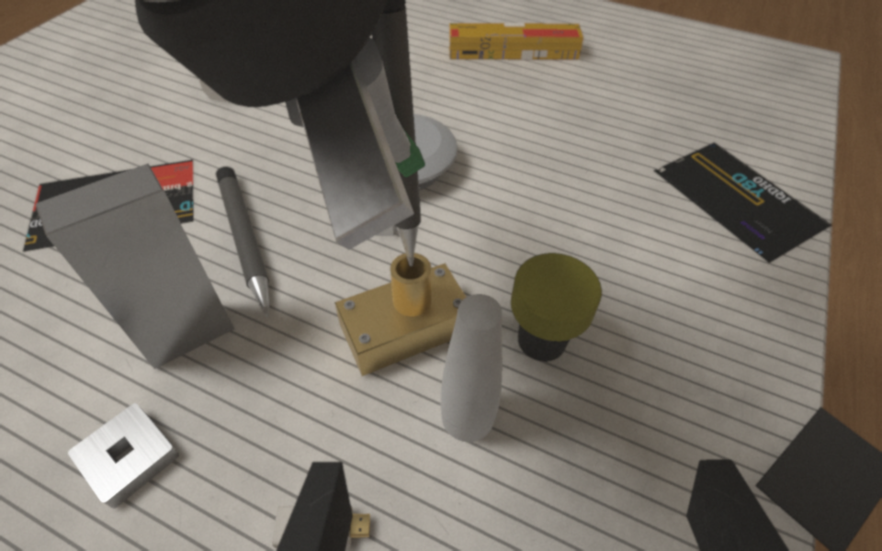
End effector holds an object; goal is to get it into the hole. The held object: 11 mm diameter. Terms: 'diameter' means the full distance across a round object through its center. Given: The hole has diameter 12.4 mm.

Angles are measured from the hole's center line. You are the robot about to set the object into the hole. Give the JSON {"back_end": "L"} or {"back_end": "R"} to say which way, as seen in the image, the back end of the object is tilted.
{"back_end": "L"}
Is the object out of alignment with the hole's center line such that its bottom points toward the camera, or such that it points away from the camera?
toward
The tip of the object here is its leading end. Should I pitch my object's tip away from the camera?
Yes.
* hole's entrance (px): [410, 267]
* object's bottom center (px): [411, 265]
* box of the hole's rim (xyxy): [395, 256, 425, 278]
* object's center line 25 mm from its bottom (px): [406, 216]
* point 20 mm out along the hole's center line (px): [409, 235]
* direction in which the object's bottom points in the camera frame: [0.03, 0.74, 0.68]
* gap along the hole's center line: 3.0 mm
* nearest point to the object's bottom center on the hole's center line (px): [410, 262]
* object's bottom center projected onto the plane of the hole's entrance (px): [411, 269]
